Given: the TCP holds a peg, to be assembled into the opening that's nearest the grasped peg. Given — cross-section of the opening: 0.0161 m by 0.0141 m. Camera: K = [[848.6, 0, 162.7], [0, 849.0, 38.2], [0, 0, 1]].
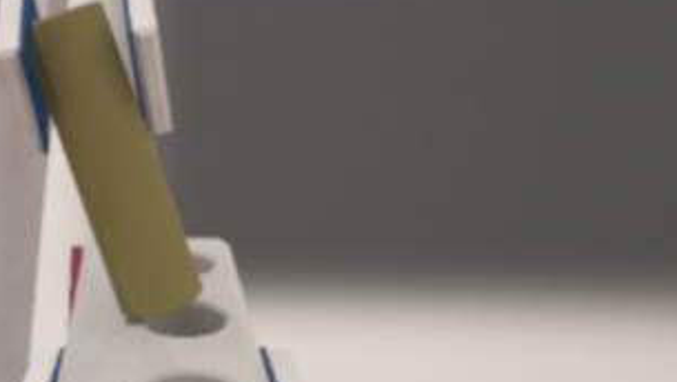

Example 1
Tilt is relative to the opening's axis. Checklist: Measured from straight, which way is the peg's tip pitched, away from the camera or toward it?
The tip is pitched 4.3° toward the camera.
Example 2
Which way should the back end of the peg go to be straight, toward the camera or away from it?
Toward the camera, by 4.3°.
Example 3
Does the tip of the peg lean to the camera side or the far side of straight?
It leans to the camera side, by 4.3°.
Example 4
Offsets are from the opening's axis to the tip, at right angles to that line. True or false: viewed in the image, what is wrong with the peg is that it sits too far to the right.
False
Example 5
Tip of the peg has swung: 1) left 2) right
2
